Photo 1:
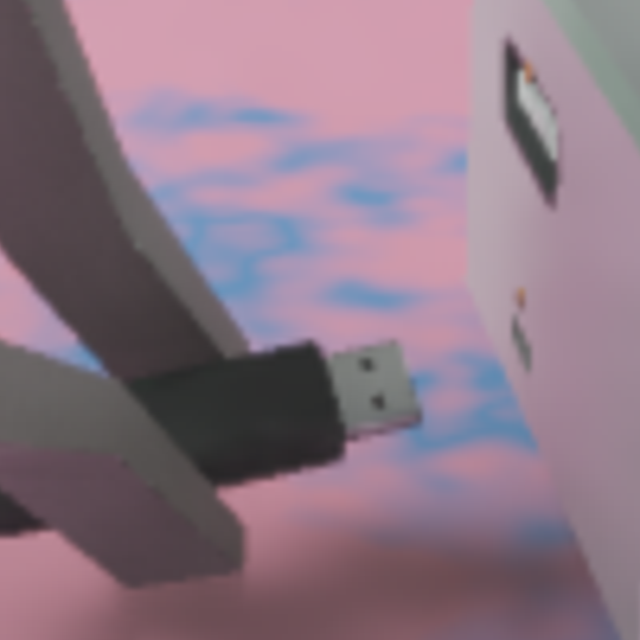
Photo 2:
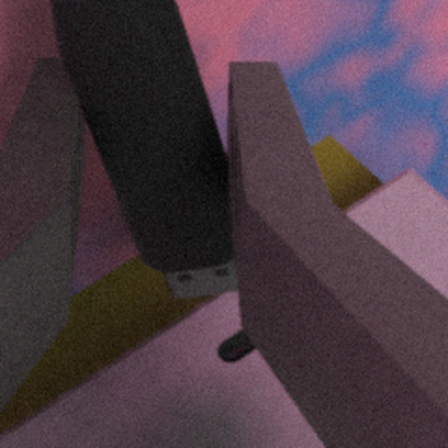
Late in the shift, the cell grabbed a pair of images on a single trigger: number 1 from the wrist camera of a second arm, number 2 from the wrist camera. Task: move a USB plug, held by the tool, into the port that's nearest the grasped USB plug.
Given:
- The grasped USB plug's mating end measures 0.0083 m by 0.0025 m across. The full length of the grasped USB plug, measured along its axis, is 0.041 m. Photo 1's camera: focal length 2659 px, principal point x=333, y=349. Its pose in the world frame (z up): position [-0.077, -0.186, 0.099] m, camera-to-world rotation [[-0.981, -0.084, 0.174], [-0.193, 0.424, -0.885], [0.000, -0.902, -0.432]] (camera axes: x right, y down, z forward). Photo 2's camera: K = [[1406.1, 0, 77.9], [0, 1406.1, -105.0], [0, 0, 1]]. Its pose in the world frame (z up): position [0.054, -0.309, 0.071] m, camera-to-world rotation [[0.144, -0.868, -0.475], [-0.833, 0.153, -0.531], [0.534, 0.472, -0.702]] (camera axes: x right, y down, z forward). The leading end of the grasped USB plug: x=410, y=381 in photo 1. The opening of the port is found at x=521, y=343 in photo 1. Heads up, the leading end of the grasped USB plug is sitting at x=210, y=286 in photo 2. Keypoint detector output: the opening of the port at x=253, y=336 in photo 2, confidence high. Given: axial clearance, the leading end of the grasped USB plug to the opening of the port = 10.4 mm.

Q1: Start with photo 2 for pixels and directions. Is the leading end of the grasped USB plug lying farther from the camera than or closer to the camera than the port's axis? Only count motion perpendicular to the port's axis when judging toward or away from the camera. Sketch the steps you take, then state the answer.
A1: Photo 2: tip at x=210, y=286, port at x=253, y=336
Photo 1: tip at x=410, y=381, port at x=521, y=343
Let g be the gap along the axis, d the offset away from photo 2's camera, and s the offset to the right in photo 2
s ≈ -3.7 mm
In photo 2 it looks 5.0 mm out along the axis: 0.55 g + 0.83 d + 0.02 s = 5.0
In photo 1 it looks 9.7 mm out along the axis: 0.98 g + 0.16 d + 0.1 s = 9.7
Solving: g = 10.4 mm, d = -0.8 mm
=> closer

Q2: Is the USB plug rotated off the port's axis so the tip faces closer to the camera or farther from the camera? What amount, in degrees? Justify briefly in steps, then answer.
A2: Tip at x=210, y=286
30 mm back along its center line: x=132, y=68
If it were straight, that would be at x=185, y=75
The difference has a component of 16.1 px farther from the camera
At about 8.38 px/mm, that's 16.1 / 8.38 = 1.9 mm
Its rear end leans asin(1.9 / 30) = 4° that way, so its tip points closer to the camera
=> 4° closer

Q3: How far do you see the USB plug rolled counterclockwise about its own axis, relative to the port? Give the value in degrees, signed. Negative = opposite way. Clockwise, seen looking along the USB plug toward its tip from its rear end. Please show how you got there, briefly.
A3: Across its tip, its midline runs from x=170, y=291 to x=251, y=280
Matched to the port, that would run from x=178, y=310 to x=243, y=262
So it's rolled about 36° clockwise
=> -36

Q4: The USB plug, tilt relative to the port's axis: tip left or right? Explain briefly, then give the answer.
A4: Tip at x=210, y=286
30 mm back along its center line: x=132, y=68
If it were straight, that would be at x=185, y=75
The difference has a component of 52.4 px left
At about 11.57 px/mm, that's 52.4 / 11.57 = 4.5 mm
Its rear end leans asin(4.5 / 30) = 9° that way, so its tip points right
=> right
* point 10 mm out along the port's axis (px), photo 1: x=408, y=350
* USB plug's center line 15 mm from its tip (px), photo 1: x=240, y=420
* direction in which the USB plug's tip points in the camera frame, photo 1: [0.97, -0.22, 0.14]
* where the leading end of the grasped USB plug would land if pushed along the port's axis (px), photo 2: x=218, y=346
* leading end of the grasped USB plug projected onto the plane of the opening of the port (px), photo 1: x=529, y=374
